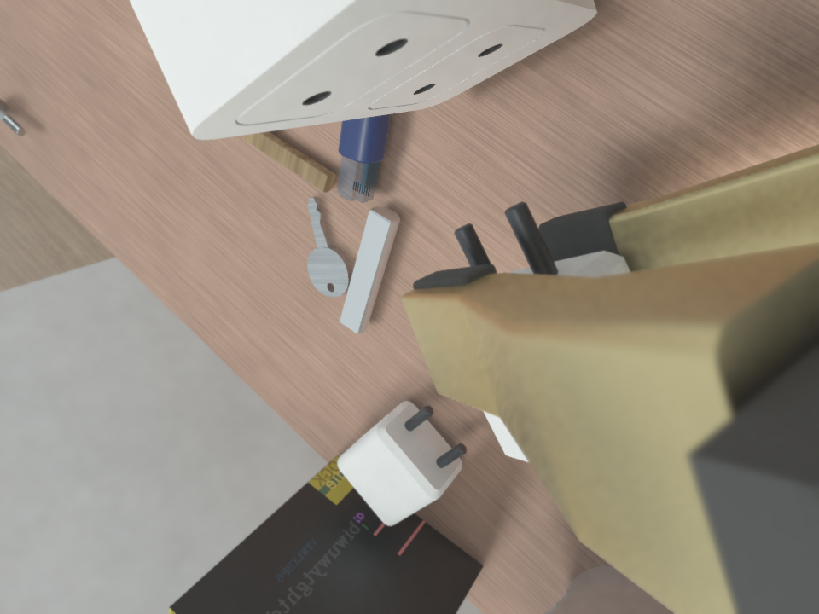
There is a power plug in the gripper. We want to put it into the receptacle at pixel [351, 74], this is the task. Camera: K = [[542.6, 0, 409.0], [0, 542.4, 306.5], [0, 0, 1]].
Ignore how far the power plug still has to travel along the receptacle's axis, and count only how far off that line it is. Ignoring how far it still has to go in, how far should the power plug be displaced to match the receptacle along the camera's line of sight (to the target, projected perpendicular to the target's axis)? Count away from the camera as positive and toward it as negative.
-9 mm
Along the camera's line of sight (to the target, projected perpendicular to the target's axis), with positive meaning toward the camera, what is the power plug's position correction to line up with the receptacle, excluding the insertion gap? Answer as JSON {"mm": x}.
{"mm": 9}
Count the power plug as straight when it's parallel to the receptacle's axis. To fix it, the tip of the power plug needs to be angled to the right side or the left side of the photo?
It needs to be angled to the right side.
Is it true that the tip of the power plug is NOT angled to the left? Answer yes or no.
no
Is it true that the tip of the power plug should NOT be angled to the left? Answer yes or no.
yes
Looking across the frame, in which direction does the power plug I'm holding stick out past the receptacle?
To the right.
